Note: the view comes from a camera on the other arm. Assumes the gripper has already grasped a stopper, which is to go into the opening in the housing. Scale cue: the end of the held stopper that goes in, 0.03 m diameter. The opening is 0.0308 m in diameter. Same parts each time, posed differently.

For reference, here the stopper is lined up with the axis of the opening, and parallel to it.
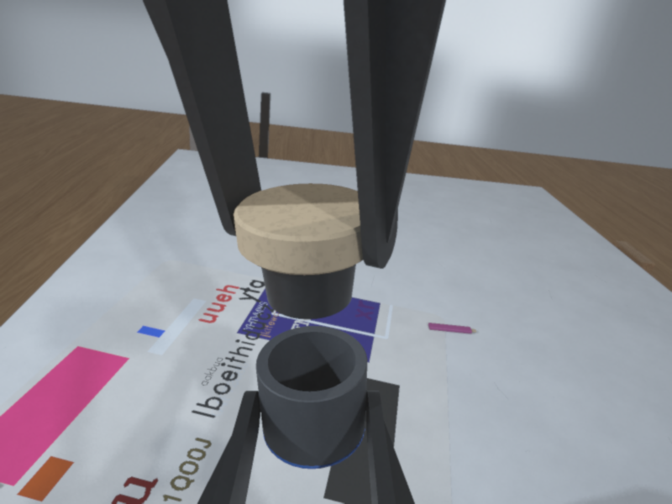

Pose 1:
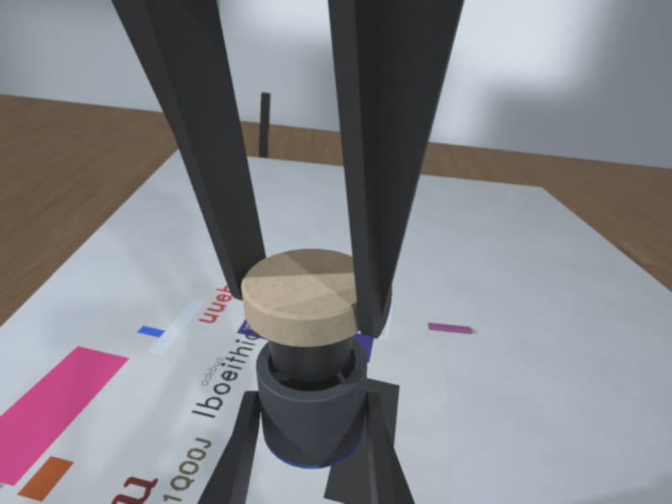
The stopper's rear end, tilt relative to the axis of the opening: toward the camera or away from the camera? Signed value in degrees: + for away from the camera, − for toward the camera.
0

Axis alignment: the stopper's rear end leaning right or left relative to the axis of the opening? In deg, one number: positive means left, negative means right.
0

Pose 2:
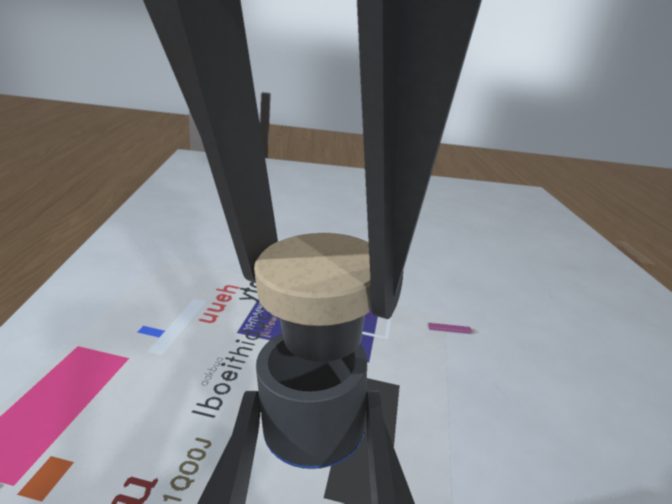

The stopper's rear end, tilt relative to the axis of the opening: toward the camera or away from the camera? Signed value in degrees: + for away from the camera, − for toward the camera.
0

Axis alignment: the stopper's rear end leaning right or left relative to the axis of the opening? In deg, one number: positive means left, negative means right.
1

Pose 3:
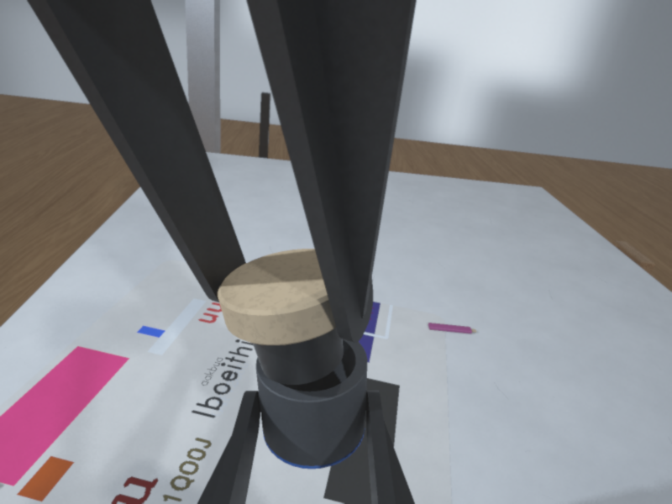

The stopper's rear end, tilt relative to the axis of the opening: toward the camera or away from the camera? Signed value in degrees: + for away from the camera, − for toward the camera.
5

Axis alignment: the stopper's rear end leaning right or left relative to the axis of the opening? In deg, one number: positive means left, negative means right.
7

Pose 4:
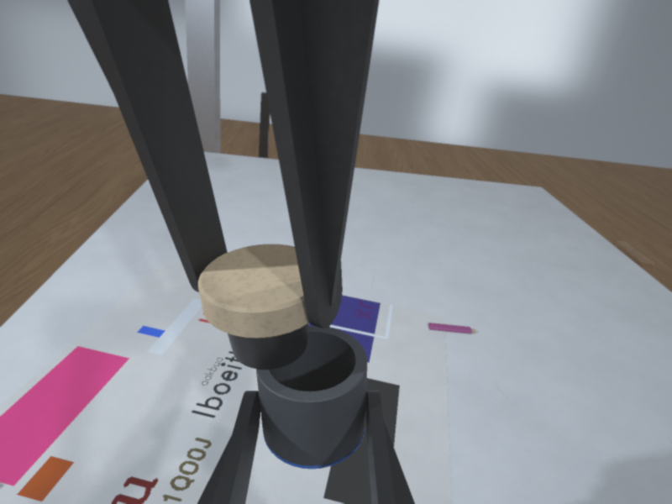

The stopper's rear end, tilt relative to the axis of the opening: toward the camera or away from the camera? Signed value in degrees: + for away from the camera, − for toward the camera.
-1

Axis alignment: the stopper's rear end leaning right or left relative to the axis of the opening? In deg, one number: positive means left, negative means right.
1

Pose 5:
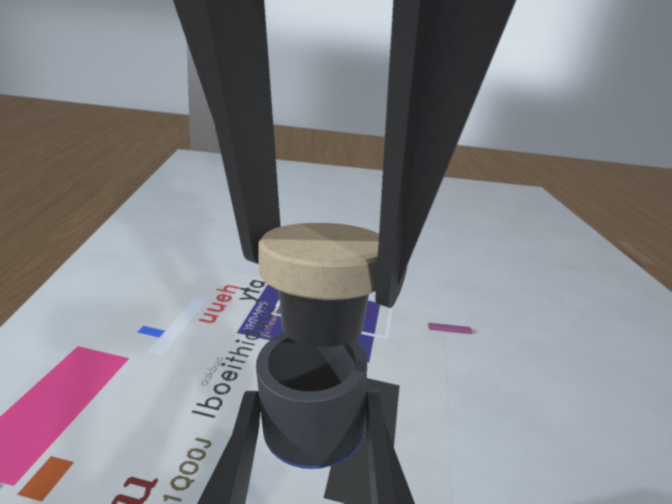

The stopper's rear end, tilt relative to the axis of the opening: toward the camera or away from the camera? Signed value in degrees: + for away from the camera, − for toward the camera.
8

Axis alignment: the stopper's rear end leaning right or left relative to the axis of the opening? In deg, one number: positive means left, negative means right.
-3

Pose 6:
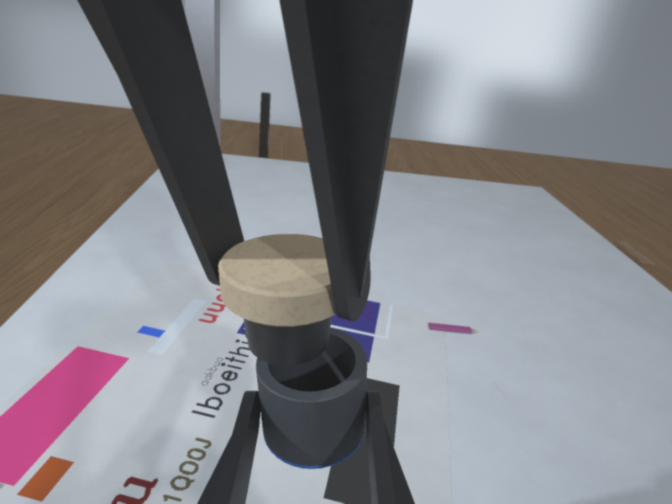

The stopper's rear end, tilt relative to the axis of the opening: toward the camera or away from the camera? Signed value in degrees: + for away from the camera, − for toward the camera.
2

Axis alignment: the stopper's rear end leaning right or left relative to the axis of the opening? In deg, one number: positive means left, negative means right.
-2

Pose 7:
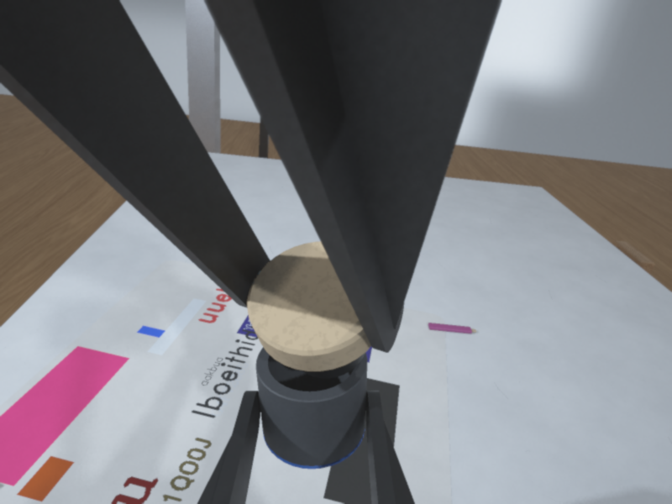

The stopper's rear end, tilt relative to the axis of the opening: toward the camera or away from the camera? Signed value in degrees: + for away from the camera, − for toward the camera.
-21

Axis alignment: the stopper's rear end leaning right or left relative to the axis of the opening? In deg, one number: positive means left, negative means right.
8
